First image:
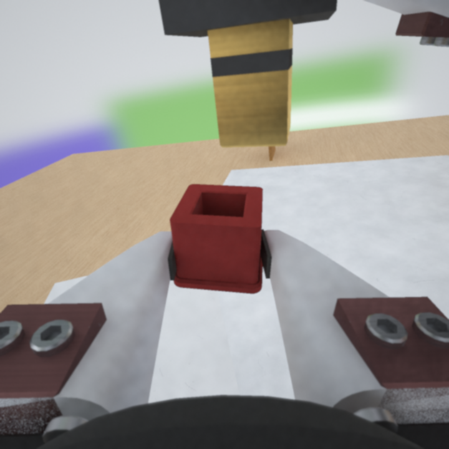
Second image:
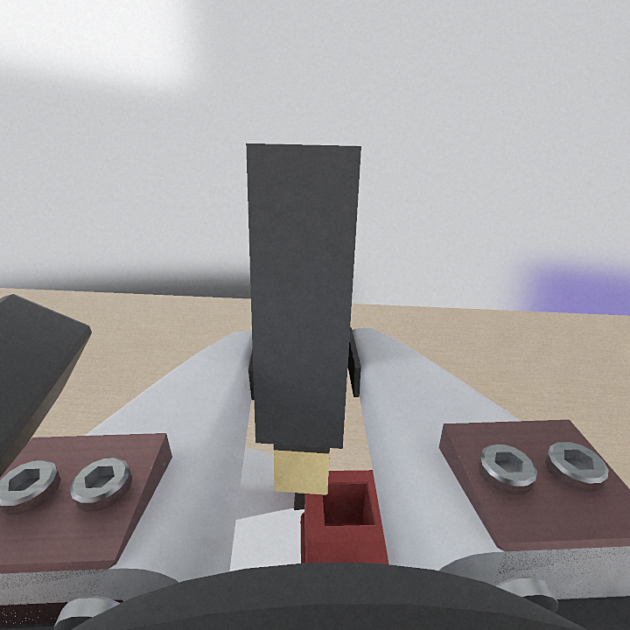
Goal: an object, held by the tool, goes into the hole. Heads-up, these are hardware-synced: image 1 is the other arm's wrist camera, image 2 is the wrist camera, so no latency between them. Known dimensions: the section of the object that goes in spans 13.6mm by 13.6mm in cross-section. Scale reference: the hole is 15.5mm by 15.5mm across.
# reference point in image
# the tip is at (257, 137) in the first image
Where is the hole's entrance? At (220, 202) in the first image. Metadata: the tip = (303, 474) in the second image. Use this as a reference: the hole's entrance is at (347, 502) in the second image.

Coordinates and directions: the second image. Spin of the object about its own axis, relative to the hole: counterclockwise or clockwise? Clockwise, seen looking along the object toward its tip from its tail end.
Clockwise
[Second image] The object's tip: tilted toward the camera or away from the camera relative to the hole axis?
Toward
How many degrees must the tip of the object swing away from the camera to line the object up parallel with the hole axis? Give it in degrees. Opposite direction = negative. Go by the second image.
5
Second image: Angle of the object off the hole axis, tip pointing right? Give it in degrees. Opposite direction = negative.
0
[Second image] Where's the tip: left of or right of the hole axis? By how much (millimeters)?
Left, 13 mm
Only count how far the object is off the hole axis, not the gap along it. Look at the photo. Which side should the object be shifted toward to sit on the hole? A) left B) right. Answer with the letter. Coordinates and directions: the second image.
B
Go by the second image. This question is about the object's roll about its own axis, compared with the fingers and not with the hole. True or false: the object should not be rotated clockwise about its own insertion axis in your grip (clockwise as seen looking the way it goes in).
True
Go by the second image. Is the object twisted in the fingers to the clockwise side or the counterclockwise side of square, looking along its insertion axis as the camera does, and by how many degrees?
the clockwise side, 6 degrees
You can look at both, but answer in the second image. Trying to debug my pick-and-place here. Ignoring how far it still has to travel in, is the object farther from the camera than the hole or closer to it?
Closer
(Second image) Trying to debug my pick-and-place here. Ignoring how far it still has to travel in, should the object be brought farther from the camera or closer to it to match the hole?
Farther
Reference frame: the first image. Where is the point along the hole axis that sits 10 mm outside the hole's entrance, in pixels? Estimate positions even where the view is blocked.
(220, 173)
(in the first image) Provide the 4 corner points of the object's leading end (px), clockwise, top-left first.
(235, 131), (289, 129), (285, 145), (222, 147)
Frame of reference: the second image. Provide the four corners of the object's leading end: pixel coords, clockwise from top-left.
(283, 456), (328, 459), (326, 494), (275, 491)
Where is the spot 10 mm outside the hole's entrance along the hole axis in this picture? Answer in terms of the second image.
(348, 480)
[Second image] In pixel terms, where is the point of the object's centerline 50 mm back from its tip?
(306, 298)
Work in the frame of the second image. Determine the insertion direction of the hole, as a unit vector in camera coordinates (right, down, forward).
[-0.03, 0.91, 0.42]
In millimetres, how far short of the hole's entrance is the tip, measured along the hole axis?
25 mm
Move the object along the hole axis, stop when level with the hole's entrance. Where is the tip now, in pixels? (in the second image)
(302, 535)
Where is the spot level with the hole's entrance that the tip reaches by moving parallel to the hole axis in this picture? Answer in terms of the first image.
(252, 230)
